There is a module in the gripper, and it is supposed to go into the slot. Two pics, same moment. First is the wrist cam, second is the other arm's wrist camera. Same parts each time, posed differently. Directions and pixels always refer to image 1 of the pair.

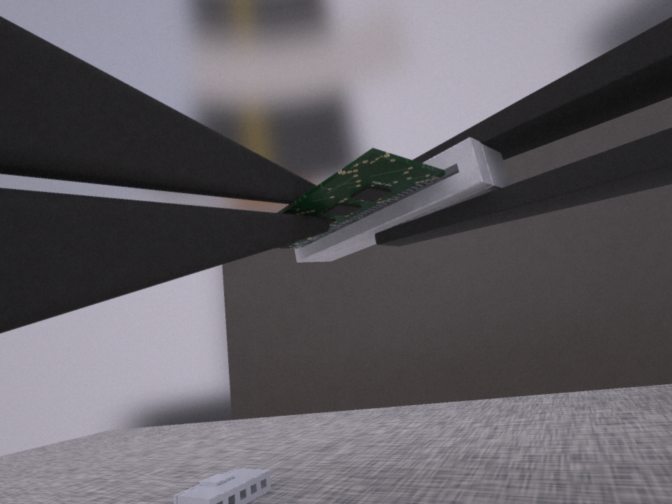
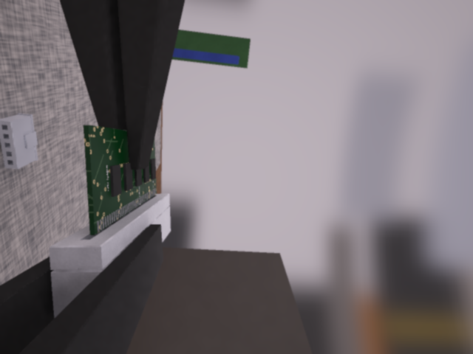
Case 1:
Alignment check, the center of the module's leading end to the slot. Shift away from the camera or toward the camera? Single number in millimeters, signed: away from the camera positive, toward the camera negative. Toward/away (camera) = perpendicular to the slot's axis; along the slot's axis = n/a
-3
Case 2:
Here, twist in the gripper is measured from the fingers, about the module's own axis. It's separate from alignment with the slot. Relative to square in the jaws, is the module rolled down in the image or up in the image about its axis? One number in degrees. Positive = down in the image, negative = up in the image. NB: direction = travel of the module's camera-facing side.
-17
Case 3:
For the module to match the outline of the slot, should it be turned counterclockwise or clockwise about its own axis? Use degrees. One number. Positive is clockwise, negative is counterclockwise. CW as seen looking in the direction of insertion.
0

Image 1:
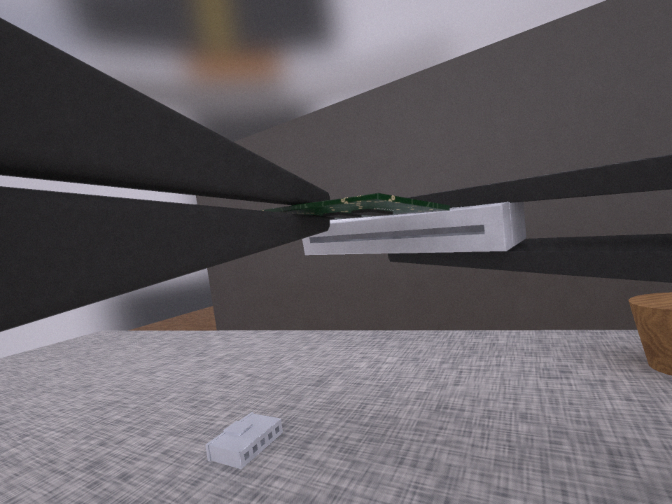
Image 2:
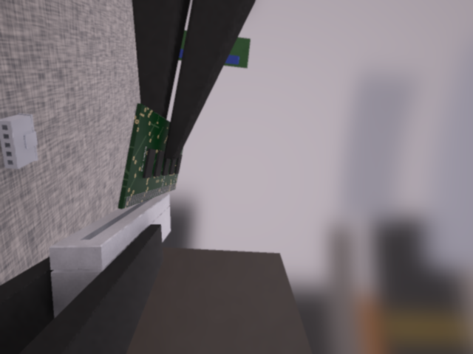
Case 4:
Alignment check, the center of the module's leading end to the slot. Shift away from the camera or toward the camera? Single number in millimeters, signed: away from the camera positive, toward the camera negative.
-5
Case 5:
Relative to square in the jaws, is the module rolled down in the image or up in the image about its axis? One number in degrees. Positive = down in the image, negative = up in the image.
0
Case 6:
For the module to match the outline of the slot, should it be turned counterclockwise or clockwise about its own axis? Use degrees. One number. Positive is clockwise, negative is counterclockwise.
-2
